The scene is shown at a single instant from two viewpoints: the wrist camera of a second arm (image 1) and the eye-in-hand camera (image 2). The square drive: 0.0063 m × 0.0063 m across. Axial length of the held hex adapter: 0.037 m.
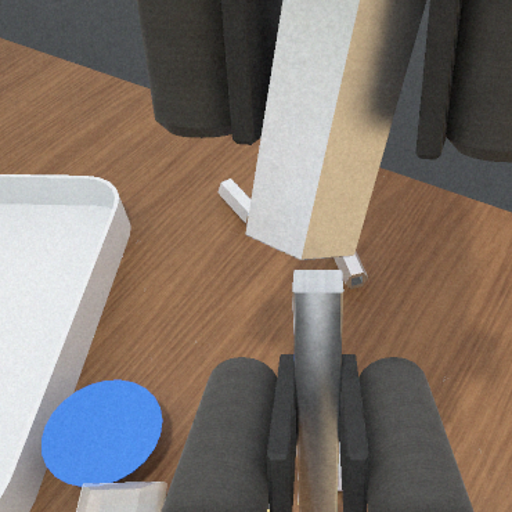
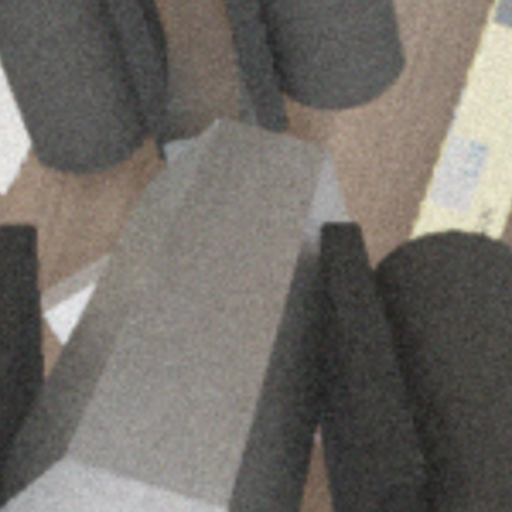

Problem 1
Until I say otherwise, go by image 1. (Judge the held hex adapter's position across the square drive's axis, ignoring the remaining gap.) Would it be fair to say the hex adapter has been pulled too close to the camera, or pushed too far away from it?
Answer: pushed
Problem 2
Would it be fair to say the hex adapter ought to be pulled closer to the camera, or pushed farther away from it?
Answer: pulled
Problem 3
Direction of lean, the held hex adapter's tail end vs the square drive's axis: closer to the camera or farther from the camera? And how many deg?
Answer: closer, 1°
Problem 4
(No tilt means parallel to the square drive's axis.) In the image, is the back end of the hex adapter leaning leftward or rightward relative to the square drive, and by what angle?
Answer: Rightward, 13°
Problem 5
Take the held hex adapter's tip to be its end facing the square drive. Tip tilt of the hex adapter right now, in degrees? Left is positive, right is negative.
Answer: +13°
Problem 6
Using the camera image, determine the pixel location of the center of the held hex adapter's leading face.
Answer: [300, 233]
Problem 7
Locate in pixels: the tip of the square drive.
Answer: [318, 280]
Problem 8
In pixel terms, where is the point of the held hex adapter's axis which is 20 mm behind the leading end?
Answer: [338, 56]
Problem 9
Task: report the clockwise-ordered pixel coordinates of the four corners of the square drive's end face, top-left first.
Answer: [294, 269], [341, 269], [343, 292], [292, 292]
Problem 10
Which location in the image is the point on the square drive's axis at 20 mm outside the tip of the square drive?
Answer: [317, 114]
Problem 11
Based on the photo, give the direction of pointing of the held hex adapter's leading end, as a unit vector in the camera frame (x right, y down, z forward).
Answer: [-0.23, 0.80, 0.56]
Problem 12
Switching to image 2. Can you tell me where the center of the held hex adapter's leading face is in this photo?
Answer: [252, 211]
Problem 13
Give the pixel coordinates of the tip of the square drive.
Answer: [216, 172]
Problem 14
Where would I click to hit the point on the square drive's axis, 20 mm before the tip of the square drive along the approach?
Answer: [225, 311]
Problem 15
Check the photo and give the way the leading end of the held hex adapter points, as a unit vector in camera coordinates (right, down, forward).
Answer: [0.20, -0.44, 0.87]
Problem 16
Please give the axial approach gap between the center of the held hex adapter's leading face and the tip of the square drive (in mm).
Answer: 6 mm
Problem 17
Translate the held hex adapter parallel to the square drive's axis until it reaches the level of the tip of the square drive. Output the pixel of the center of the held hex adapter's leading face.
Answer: [248, 174]
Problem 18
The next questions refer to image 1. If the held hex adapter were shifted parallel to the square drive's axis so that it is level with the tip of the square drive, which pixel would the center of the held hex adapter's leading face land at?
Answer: [301, 277]
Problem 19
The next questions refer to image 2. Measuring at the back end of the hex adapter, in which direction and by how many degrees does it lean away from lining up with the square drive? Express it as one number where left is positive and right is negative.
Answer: +13°
